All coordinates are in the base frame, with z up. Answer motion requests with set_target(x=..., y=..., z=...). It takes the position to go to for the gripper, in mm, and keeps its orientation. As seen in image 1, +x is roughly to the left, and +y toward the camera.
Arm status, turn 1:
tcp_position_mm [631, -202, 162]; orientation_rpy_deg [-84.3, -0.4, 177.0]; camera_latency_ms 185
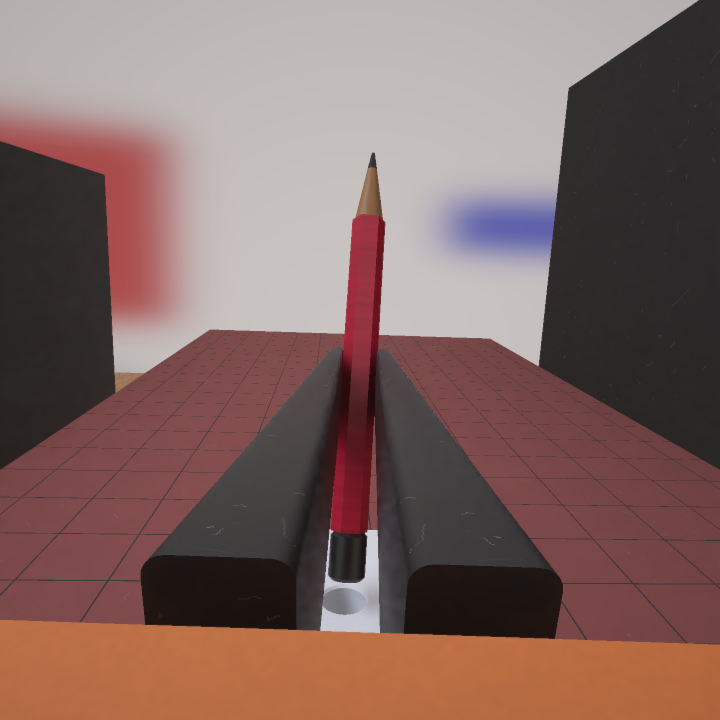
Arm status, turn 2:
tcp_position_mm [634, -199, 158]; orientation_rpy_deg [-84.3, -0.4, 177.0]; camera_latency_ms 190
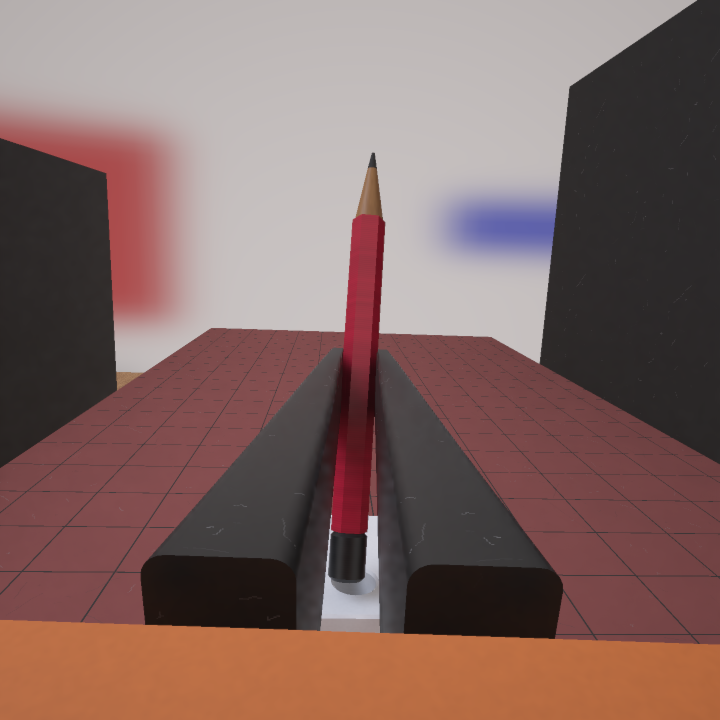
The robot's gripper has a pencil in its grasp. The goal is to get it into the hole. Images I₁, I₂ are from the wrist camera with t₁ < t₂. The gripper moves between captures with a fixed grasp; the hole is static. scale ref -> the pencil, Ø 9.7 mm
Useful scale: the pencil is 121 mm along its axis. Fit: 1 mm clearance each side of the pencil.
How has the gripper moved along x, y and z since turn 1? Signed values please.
[3, 3, -4]
